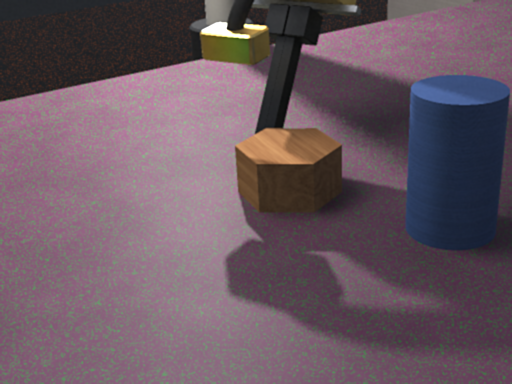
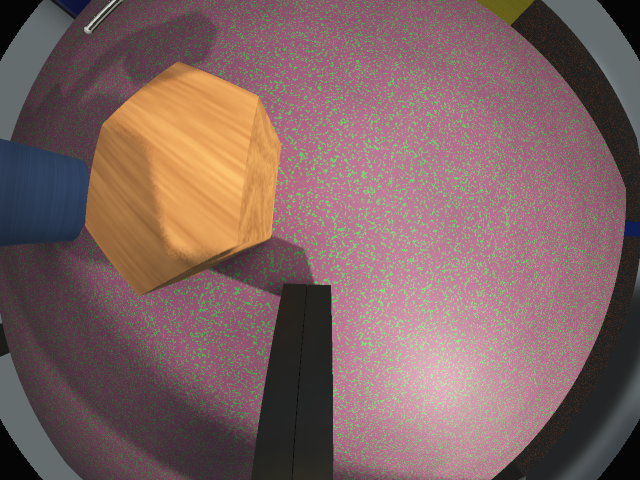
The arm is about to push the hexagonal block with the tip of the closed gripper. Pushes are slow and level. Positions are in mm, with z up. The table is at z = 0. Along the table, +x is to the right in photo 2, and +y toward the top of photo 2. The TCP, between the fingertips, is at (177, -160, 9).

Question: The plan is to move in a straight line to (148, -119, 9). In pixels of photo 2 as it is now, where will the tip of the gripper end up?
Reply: (234, 192)

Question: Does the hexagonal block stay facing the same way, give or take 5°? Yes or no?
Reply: No
